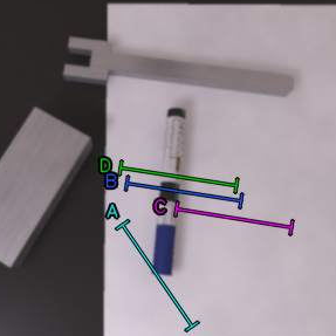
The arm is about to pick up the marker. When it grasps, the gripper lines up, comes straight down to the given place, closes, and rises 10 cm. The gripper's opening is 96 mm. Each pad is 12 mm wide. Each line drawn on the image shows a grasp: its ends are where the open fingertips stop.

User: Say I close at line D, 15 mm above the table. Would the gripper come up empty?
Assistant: Yes.
